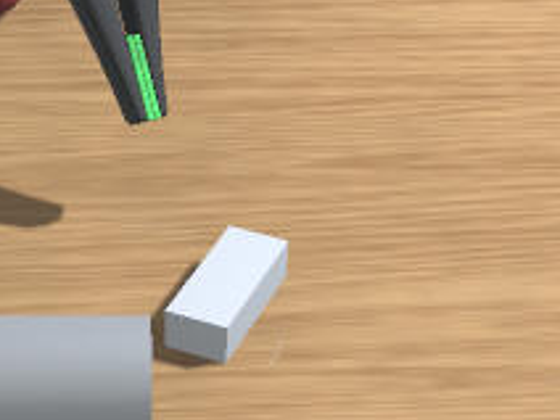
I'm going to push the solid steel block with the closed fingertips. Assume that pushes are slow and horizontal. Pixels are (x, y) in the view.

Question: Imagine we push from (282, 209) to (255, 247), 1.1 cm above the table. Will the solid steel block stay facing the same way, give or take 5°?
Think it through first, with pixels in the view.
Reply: In the view, it goes mostly down.
The center of mass is at (227, 292). Projected to the push's height, it's at (228, 284).
The push's line passes through the center of mass.
Pushing down, through the center of mass, slides it with almost no turn.
Answer: Yes
